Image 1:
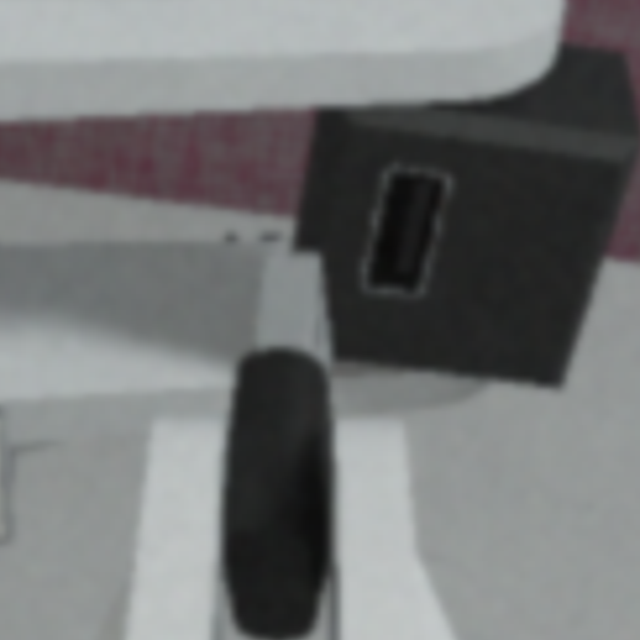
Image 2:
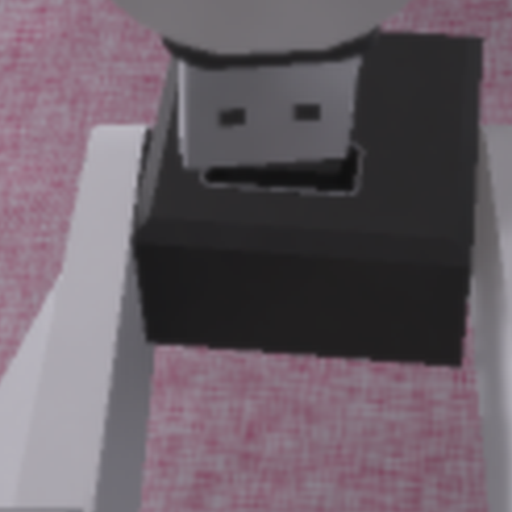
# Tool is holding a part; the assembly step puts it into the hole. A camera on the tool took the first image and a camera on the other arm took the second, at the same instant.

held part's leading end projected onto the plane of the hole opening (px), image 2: (269, 251)
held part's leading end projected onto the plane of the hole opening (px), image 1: (300, 218)
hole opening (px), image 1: (404, 232)
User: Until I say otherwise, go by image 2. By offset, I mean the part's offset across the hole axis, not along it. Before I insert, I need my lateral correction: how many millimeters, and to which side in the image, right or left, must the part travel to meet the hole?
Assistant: 1.5 mm, right
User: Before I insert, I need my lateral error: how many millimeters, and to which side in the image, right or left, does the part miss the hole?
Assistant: 1.5 mm, left
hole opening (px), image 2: (282, 165)
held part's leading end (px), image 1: (298, 309)
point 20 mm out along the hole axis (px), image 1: (410, 377)
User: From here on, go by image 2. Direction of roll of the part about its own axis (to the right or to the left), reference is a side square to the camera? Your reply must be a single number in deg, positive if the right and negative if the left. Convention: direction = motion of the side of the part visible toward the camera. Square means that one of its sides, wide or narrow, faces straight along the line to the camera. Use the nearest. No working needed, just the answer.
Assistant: 10
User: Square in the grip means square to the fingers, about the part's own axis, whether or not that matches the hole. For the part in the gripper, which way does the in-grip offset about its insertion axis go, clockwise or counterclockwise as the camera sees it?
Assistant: counterclockwise
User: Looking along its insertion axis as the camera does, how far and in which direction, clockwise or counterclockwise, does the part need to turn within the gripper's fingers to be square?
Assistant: It needs to turn 6° clockwise in the fingers.
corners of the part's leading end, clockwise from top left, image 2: (178, 123), (338, 112), (347, 159), (183, 171)
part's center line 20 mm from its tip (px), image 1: (279, 485)
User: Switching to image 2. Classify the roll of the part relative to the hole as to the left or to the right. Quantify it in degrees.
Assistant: 14° right
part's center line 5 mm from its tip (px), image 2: (265, 97)
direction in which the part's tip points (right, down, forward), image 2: [-0.07, 0.59, 0.81]
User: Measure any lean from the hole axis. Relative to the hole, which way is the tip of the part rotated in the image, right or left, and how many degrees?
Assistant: Left, 4 degrees
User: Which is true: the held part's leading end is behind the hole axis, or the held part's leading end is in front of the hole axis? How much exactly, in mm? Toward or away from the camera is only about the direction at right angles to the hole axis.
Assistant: 9.1 mm in front
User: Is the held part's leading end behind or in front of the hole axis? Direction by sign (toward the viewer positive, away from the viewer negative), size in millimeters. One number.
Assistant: 9.1
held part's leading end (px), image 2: (262, 141)
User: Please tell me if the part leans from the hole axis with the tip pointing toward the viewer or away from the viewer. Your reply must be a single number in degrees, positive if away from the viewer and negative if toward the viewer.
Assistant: 3
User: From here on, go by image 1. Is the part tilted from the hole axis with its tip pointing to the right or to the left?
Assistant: right
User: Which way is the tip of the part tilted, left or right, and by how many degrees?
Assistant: Right, 3 degrees
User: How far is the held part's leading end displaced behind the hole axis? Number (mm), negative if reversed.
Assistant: -1.7
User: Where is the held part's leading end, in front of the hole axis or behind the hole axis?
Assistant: in front
